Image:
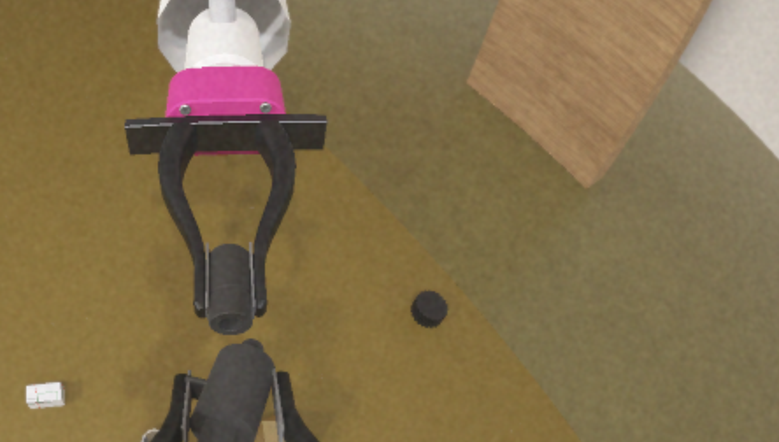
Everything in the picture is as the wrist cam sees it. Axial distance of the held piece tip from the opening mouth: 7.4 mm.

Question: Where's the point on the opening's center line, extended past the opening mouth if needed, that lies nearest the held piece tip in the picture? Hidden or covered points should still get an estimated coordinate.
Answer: (231, 345)

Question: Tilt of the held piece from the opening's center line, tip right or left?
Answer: right

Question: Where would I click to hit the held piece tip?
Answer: (252, 346)

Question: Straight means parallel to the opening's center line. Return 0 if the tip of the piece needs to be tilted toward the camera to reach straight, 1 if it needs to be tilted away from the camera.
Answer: 0

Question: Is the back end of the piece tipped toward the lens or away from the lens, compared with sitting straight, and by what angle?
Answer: Toward the lens, 17.5°

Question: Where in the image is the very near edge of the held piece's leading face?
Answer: (253, 338)

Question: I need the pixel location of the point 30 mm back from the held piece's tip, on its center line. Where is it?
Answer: (225, 421)

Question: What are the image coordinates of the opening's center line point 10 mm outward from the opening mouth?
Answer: (231, 352)

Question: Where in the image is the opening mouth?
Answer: (230, 324)

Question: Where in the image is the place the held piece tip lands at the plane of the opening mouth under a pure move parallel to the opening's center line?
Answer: (251, 326)

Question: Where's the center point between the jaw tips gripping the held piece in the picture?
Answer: (231, 380)

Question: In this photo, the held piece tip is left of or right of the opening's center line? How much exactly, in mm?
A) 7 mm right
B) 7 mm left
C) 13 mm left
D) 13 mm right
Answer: A

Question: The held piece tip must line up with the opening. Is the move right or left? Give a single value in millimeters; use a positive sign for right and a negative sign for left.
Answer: -7

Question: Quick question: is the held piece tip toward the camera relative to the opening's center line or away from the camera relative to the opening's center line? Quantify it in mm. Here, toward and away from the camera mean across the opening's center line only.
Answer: away, 2 mm
